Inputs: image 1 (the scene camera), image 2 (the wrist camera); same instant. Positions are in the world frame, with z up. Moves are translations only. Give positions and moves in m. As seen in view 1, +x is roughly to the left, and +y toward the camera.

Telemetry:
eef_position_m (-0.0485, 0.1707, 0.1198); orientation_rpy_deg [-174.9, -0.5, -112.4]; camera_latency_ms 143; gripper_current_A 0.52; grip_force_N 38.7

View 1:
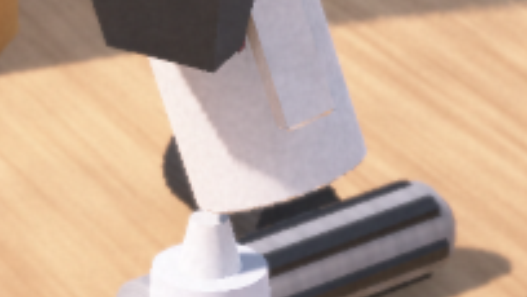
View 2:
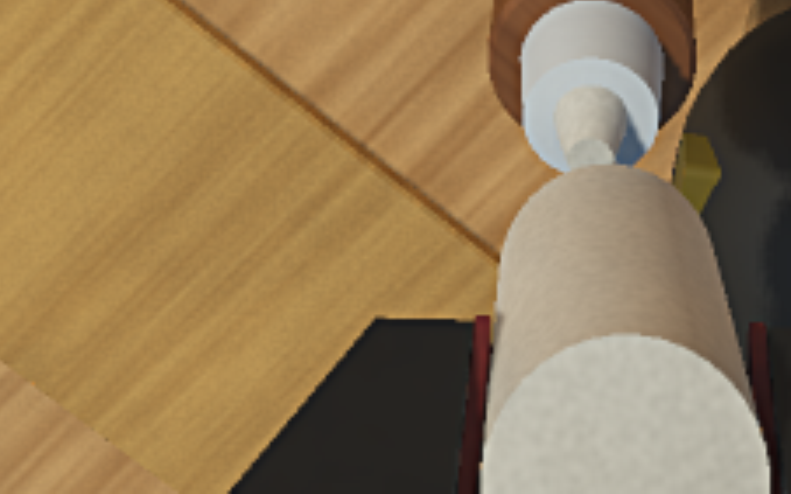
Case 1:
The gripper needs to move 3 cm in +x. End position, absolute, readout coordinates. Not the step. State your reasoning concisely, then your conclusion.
Now at (-0.0485, 0.1707, 0.1198)
Move by (0.0300, 0.0000, 0.0000)
x: -0.0485 + 0.0300 = -0.0185
y: 0.1707 + 0.0000 = 0.1707
z: 0.1198 + 0.0000 = 0.1198
Answer: (-0.0185, 0.1707, 0.1198)

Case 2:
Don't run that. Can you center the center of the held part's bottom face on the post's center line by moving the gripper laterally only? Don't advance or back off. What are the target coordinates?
(-0.0414, 0.1694, 0.1198)
